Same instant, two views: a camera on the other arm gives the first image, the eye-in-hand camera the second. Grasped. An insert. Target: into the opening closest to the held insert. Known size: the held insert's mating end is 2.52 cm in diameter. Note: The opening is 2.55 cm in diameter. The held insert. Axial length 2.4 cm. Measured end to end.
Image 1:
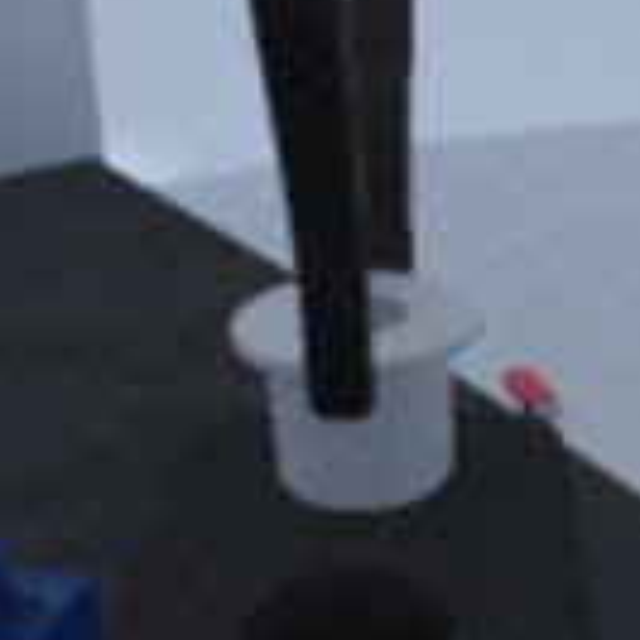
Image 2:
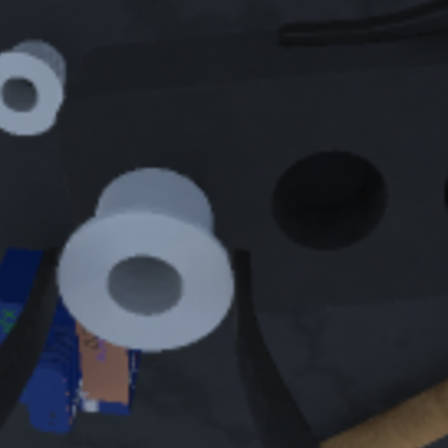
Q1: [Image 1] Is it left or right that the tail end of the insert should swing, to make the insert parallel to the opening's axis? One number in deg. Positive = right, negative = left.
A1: 0
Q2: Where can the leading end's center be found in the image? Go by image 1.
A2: (365, 464)
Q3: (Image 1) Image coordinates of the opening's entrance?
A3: (366, 467)
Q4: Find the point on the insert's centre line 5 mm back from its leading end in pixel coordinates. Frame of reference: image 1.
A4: (363, 434)
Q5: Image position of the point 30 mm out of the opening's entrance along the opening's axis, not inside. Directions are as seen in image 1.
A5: (353, 273)
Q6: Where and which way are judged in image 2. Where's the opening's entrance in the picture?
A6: (154, 217)
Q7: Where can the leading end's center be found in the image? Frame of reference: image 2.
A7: (154, 218)
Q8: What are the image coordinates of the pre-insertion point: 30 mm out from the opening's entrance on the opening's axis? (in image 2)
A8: (142, 306)
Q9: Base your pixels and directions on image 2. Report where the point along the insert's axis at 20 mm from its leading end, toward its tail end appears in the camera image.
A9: (146, 274)
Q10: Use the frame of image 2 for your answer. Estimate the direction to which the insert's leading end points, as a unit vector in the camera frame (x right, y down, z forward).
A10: [0.02, -0.49, 0.87]
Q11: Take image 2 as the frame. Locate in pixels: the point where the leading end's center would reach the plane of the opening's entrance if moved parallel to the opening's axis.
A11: (154, 217)
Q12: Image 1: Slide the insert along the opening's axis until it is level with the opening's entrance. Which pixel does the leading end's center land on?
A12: (366, 467)
